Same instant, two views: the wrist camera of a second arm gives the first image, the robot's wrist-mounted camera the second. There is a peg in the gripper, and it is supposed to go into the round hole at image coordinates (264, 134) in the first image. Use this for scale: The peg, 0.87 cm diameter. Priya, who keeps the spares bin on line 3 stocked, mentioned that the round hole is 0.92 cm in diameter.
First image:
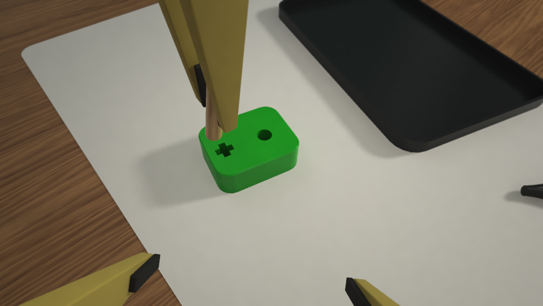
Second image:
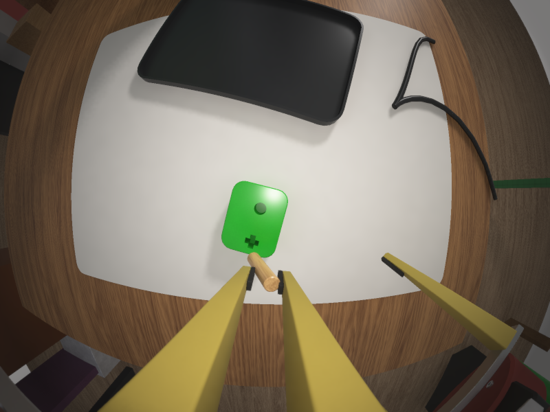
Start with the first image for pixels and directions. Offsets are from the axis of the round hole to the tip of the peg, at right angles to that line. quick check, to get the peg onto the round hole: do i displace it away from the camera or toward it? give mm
away from the camera, 15.5 mm
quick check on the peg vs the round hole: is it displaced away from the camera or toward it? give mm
toward the camera, 15.5 mm
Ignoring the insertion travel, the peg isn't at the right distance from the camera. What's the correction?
Move it farther from the camera.
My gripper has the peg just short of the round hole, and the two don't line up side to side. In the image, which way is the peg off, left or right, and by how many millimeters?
Left, 28.3 mm
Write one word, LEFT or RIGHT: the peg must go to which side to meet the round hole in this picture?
RIGHT
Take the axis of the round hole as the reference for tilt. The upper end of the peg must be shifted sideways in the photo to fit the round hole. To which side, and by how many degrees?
Left, 9°
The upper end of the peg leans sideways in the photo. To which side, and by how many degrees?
Right, 9°
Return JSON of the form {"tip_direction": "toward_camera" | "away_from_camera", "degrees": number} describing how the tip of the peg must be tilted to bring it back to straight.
{"tip_direction": "toward_camera", "degrees": 15}
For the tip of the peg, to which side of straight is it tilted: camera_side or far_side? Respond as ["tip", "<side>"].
["tip", "far_side"]
